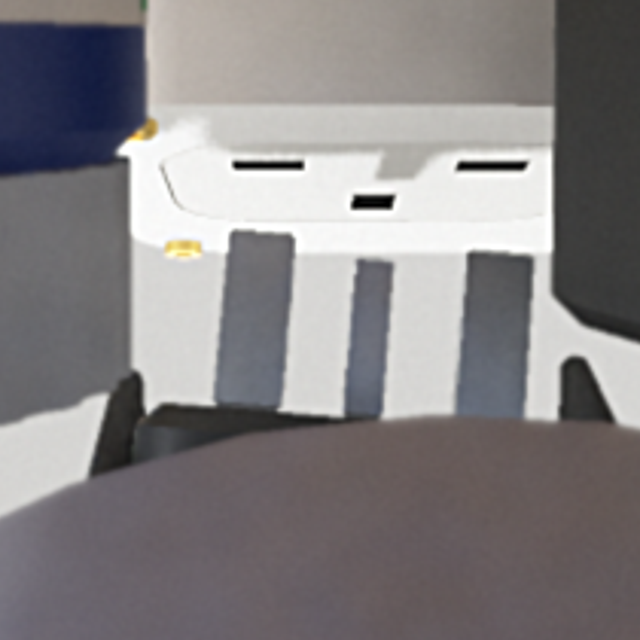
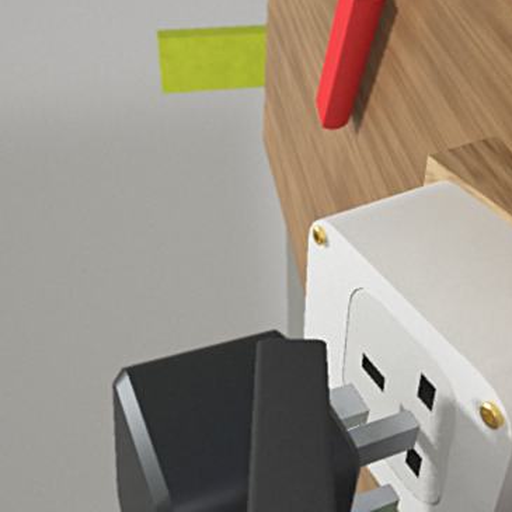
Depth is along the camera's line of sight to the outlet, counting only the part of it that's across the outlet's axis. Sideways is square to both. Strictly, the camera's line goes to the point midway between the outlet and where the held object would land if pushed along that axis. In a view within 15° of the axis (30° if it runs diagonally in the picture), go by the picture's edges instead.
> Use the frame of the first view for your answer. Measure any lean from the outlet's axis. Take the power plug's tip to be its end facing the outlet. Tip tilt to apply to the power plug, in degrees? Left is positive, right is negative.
+5°

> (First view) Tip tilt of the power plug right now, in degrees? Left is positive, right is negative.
-5°

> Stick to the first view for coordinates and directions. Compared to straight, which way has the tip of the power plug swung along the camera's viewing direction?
Toward the camera

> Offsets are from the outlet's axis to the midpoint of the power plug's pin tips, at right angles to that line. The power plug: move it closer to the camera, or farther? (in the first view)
Farther
